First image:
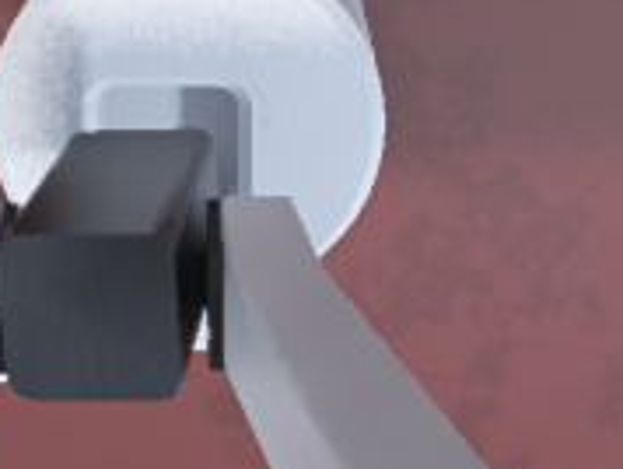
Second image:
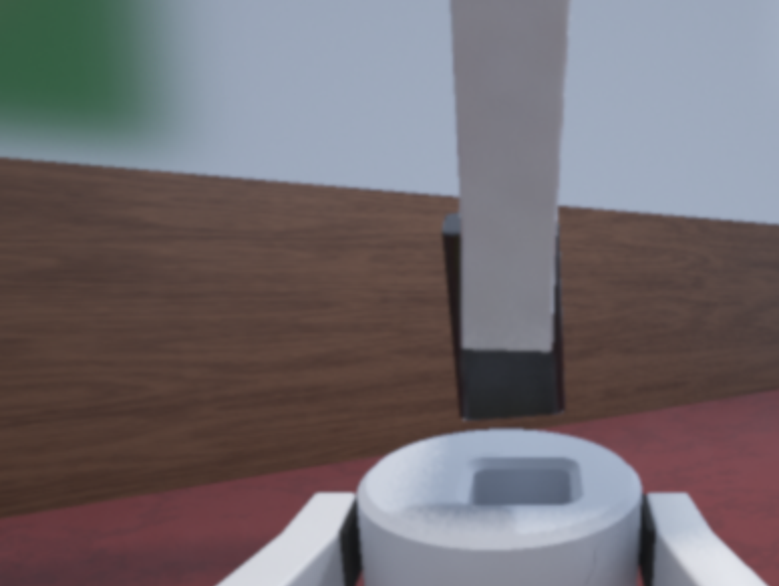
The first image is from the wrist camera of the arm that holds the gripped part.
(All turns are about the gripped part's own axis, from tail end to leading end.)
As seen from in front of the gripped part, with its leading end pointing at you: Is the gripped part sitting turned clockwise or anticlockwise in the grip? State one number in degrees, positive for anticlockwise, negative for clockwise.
-4
